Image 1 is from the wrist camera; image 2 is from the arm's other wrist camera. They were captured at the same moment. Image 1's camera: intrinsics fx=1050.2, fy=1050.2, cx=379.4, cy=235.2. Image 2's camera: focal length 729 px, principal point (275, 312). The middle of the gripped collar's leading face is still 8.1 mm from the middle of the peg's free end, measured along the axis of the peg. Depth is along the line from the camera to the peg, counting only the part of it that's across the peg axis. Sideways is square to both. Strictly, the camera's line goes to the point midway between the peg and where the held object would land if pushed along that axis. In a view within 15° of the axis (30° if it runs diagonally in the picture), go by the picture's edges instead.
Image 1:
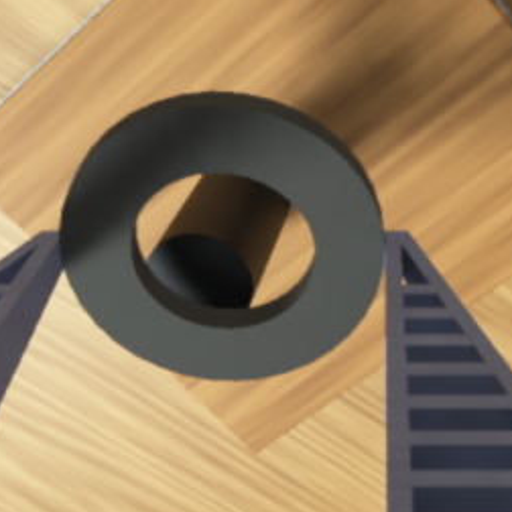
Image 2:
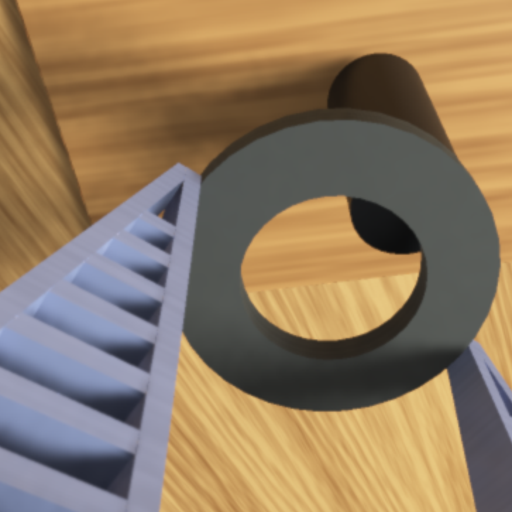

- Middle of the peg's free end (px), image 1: (198, 284)
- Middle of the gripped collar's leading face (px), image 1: (226, 235)
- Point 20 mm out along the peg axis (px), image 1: (171, 334)
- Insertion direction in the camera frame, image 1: [0.09, -0.41, 0.91]
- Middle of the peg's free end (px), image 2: (410, 205)
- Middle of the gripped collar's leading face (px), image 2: (330, 265)
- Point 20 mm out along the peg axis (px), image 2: (431, 271)
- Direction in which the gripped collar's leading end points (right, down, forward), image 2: [-0.01, -0.53, 0.85]
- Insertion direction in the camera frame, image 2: [-0.04, -0.66, 0.75]
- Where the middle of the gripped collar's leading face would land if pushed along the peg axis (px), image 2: (326, 240)
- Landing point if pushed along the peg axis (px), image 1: (235, 218)
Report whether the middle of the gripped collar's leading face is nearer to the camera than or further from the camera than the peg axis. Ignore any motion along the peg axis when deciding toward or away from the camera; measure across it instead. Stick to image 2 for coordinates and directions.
Further
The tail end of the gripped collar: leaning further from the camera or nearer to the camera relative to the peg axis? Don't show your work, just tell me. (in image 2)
Nearer
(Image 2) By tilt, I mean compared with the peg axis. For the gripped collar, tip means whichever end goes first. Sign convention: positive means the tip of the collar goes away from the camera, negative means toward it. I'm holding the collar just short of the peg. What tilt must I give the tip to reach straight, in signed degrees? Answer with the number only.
-9
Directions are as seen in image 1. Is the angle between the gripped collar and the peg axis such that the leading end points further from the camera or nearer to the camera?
Nearer
